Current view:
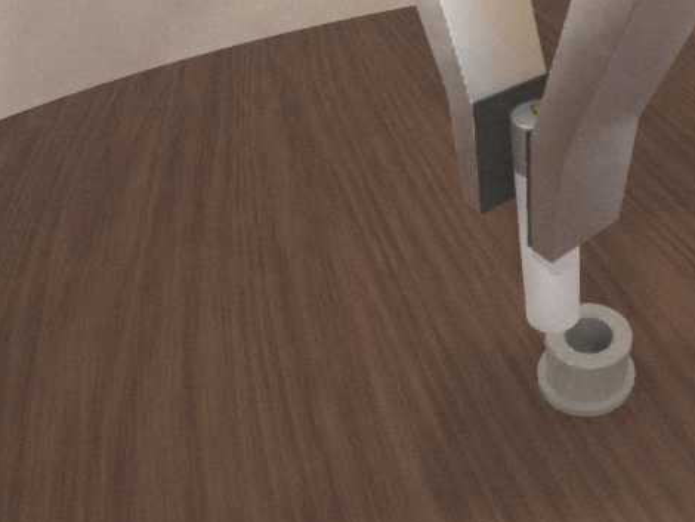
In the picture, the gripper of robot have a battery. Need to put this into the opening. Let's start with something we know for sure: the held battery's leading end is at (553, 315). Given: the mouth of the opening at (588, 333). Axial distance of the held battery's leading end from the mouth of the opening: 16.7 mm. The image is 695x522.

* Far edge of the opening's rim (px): (589, 315)
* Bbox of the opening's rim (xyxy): [564, 315, 613, 352]
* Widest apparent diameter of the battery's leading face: 51 px
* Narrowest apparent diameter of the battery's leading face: 36 px
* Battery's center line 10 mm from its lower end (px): (551, 277)
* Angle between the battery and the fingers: 4°
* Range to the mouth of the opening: 13.7 cm
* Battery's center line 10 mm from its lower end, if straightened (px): (553, 278)
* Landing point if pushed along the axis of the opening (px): (553, 366)
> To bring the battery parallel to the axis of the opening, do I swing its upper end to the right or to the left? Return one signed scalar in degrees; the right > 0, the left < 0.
+2
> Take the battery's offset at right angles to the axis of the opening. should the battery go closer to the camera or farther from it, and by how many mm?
farther from the camera, 10.1 mm
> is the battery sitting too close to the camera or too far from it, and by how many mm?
too close to the camera, 10.1 mm
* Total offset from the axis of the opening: 12.6 mm
